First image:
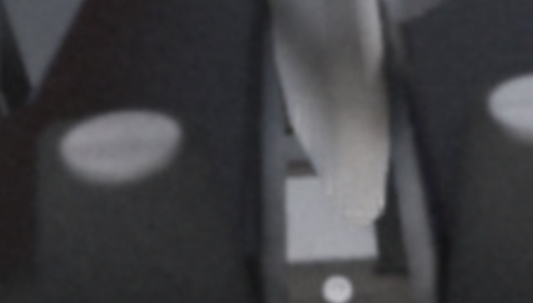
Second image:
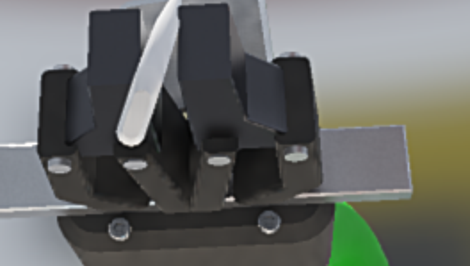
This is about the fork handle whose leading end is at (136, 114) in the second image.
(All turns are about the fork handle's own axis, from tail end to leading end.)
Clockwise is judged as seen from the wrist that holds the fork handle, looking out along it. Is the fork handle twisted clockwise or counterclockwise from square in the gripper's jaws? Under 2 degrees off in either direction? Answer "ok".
Counterclockwise

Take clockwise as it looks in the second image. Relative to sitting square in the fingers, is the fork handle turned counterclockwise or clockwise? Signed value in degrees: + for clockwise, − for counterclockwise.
22.5

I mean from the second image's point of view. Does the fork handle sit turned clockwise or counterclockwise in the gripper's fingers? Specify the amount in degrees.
22.5 degrees clockwise

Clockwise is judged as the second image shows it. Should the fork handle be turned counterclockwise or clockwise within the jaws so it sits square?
Counterclockwise
